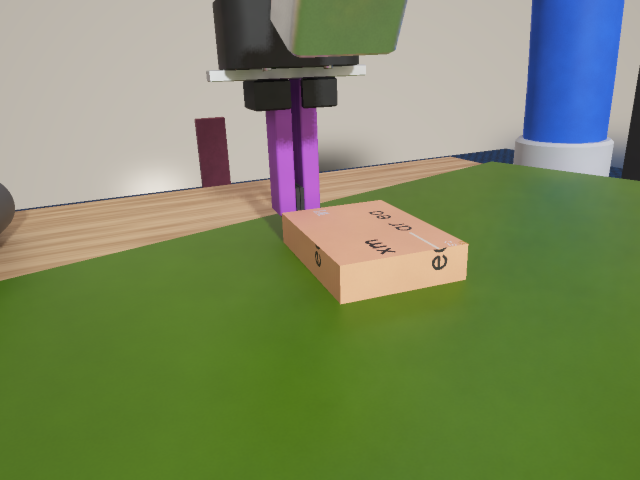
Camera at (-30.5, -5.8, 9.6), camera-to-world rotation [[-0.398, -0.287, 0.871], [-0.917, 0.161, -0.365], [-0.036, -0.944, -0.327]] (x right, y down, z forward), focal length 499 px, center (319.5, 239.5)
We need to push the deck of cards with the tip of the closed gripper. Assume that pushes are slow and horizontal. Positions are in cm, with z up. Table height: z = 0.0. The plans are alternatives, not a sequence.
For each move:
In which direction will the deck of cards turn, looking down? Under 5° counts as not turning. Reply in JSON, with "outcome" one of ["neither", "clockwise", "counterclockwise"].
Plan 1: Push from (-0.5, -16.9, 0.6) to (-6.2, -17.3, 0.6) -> {"outcome": "neither"}
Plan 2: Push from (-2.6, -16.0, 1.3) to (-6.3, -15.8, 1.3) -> {"outcome": "counterclockwise"}
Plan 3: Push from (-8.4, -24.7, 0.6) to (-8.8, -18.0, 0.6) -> {"outcome": "neither"}
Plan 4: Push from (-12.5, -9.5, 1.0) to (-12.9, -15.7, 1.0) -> {"outcome": "counterclockwise"}
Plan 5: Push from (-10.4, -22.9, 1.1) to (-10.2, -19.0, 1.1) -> {"outcome": "clockwise"}
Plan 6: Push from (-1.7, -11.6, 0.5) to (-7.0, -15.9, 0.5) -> {"outcome": "clockwise"}
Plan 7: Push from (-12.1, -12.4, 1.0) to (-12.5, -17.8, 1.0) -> {"outcome": "counterclockwise"}
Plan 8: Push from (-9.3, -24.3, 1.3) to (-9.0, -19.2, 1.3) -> {"outcome": "neither"}
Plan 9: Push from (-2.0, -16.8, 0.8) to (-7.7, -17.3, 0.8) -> {"outcome": "neither"}
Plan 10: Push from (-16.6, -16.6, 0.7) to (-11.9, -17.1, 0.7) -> {"outcome": "neither"}
